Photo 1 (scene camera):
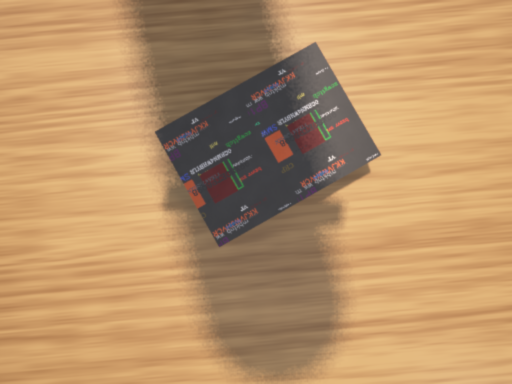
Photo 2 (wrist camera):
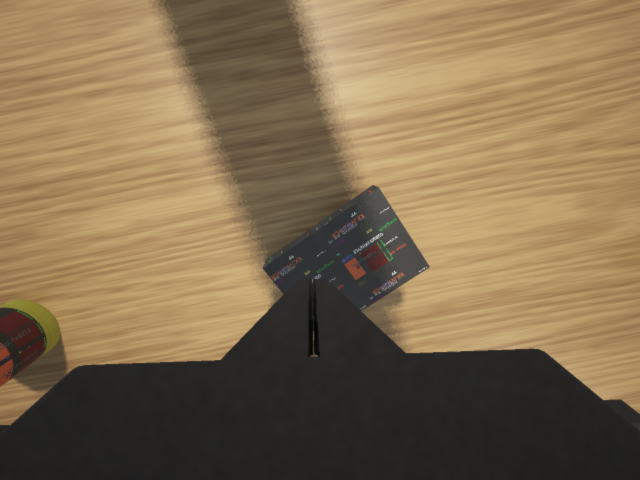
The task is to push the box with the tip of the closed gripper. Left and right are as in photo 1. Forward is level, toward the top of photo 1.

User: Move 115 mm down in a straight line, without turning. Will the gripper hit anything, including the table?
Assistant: No
